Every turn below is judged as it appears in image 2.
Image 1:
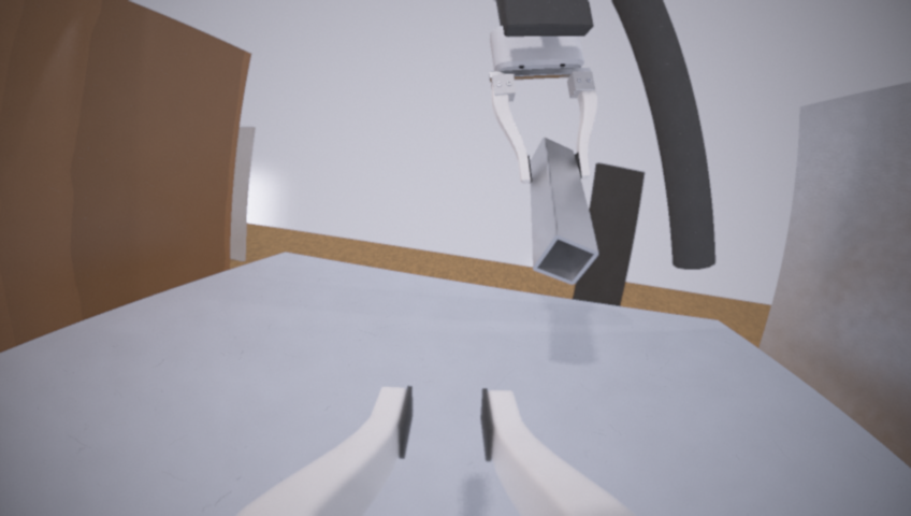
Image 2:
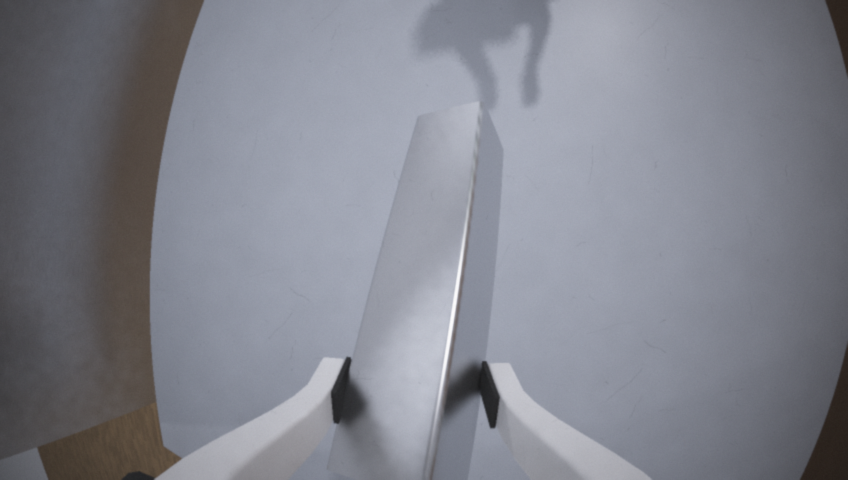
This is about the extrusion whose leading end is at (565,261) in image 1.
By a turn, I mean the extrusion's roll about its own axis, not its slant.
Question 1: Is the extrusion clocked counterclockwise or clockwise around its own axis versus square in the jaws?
Counterclockwise
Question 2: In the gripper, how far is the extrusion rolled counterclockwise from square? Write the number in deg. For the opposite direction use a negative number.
26
